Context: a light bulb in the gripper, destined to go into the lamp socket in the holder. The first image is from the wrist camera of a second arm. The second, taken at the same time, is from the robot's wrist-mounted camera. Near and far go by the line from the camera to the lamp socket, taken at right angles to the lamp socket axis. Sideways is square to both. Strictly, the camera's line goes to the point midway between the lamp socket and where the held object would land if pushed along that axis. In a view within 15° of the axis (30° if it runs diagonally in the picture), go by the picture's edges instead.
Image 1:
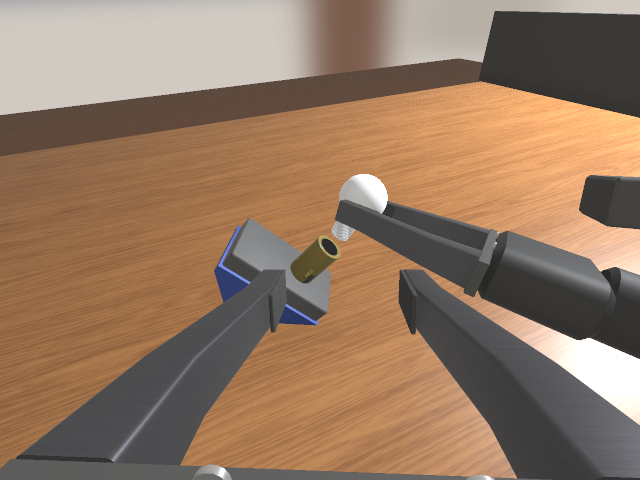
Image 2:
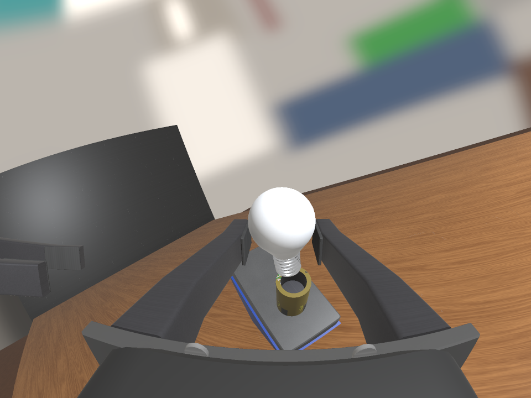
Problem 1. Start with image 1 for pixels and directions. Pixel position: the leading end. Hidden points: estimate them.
(339, 234)
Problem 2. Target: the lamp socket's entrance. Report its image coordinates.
(329, 246)
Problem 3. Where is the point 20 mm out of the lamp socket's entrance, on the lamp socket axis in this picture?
(344, 233)
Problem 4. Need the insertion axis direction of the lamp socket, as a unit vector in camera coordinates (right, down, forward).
[-0.63, 0.58, 0.51]
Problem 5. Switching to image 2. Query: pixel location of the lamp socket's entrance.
(293, 281)
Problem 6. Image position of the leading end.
(288, 267)
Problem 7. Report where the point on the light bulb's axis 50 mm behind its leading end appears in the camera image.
(279, 203)
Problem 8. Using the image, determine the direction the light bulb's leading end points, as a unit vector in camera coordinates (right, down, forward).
[0.15, 0.83, 0.53]
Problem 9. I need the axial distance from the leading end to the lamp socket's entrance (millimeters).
17.3 mm
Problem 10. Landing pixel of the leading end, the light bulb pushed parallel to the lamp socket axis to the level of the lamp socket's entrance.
(287, 279)
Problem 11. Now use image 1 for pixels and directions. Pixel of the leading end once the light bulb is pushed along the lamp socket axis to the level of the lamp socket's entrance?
(326, 246)
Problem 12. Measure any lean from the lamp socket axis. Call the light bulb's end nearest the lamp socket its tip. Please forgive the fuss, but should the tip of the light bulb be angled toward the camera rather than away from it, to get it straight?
Yes
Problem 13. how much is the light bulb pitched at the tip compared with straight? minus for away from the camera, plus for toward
-4°
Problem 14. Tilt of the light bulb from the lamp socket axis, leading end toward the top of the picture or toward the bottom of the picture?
Down
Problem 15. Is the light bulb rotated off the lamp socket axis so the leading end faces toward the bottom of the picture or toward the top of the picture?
Down
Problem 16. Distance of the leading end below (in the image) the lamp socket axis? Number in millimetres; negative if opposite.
-2.1
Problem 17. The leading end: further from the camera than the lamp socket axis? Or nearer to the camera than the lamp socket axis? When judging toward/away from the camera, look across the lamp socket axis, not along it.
Nearer
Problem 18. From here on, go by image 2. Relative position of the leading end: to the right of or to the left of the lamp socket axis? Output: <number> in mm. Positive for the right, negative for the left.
-4.3
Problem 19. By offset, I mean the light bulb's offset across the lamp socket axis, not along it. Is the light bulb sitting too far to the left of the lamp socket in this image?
Yes
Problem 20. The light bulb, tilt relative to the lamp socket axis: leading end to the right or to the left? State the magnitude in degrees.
Right, 7 degrees
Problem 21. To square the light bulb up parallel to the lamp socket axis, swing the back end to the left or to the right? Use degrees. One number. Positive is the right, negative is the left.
7
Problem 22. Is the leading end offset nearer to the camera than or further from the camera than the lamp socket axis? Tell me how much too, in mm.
Further, 1.1 mm
